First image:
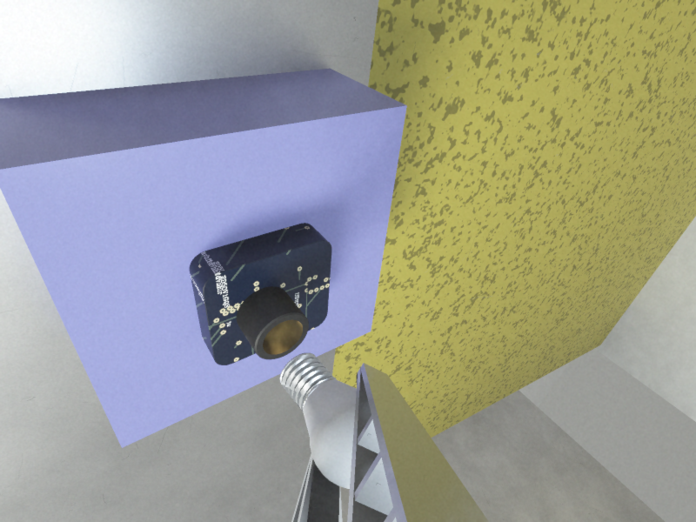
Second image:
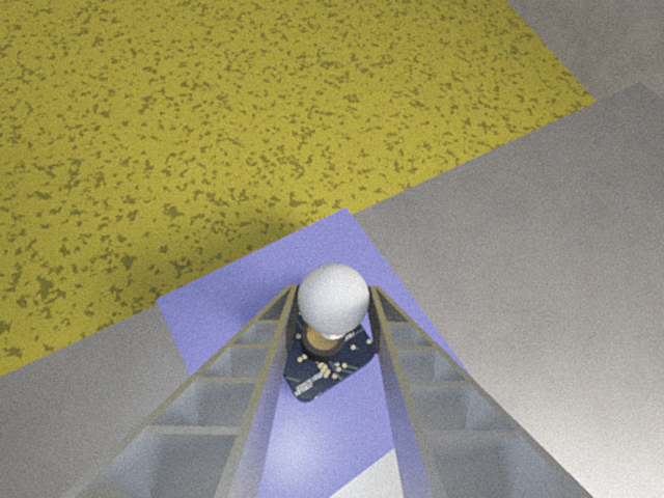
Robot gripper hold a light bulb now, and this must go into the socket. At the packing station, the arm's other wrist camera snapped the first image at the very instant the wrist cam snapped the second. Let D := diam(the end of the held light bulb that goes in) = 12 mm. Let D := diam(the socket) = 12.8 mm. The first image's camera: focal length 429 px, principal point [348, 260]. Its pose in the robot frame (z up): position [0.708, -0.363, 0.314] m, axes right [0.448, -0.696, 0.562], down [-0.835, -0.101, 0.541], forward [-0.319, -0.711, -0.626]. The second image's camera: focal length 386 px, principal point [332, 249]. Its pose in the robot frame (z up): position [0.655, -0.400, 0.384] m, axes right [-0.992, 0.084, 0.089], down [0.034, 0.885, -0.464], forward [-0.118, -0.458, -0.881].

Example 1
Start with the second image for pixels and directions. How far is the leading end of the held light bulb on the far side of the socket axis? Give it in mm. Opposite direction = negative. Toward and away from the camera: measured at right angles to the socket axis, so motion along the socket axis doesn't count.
1.3
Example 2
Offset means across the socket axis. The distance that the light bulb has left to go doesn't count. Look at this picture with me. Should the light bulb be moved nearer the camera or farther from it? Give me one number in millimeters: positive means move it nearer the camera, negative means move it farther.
+1.3 mm
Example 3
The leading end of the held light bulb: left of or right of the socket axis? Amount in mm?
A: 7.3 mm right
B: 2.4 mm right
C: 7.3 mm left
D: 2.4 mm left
B
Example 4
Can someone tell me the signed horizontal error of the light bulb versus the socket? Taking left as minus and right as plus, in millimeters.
+2.4 mm
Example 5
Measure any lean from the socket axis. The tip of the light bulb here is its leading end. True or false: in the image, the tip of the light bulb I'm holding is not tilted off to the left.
True
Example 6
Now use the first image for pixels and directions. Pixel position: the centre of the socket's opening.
[283, 337]
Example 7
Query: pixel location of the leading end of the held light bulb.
[297, 369]
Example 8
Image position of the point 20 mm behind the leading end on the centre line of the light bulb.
[341, 421]
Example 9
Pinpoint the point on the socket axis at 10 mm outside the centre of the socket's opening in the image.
[300, 361]
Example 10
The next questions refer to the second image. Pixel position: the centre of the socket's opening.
[323, 333]
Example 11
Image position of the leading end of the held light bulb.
[333, 324]
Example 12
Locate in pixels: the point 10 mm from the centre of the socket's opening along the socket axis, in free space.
[325, 325]
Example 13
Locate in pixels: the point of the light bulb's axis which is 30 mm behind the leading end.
[333, 292]
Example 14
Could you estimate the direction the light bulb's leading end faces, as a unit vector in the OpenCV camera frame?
[0.00, 0.47, 0.88]
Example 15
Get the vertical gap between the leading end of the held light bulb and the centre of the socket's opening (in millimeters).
10.0 mm
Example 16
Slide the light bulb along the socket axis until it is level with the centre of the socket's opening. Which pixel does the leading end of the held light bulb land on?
[330, 331]
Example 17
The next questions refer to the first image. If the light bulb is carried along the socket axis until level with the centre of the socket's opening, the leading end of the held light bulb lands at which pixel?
[280, 344]
